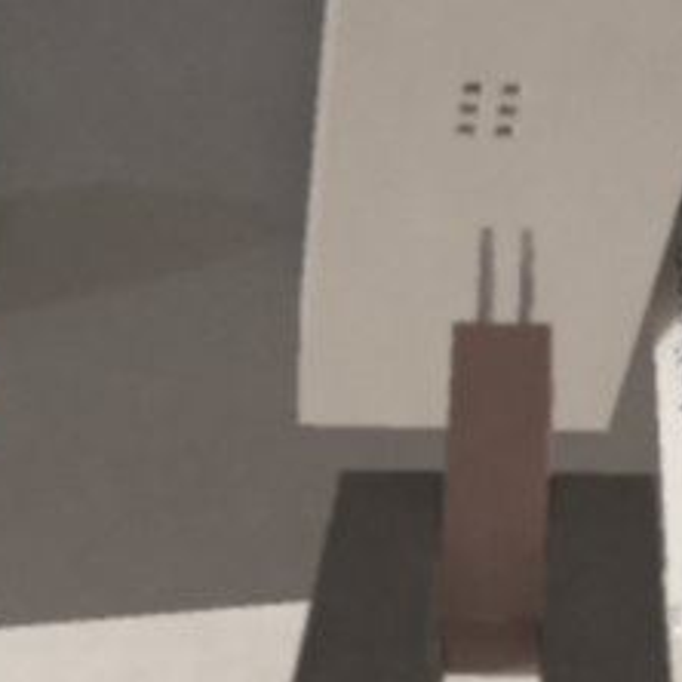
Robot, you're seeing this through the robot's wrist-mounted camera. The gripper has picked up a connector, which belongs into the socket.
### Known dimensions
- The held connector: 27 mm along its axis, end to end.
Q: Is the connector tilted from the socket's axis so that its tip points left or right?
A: Right
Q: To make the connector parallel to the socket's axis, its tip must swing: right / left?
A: Left
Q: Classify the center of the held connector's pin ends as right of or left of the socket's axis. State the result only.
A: Right
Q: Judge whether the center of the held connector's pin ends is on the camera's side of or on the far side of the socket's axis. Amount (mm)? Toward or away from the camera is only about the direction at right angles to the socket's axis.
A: Camera's side, 0.1 mm
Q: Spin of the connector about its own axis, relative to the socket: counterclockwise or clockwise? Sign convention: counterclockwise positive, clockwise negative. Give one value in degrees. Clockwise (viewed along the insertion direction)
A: +8
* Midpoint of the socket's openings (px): (489, 110)
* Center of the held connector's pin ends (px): (508, 252)
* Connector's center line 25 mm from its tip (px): (494, 615)
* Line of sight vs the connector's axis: 59°
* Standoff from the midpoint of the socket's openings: 10.7 mm
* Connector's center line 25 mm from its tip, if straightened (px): (517, 622)
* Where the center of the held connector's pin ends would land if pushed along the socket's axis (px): (504, 109)
